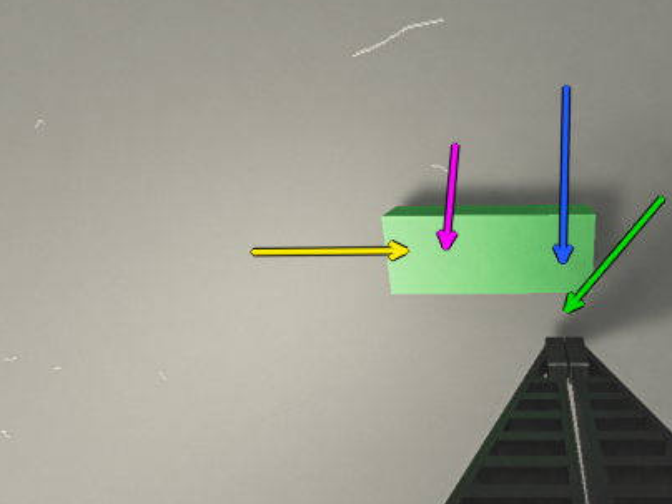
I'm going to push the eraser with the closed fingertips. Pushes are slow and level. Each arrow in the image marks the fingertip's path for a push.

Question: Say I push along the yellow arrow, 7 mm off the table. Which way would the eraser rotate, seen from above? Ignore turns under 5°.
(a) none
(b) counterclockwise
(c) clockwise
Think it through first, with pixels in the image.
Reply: The push goes from (254, 252) to (404, 250).
In the image, it goes mostly right.
The center of mass is at (491, 248).
The push's line passes through the center of mass.
Pushing right, through the center of mass, slides it with almost no turn.
Answer: a
